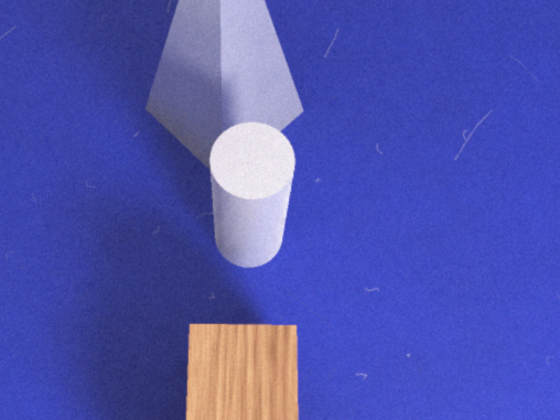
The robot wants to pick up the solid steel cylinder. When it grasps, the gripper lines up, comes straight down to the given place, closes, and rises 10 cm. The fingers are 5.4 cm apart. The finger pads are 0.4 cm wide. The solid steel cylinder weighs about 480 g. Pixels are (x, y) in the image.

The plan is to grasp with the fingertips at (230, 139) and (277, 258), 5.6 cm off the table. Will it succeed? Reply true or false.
true
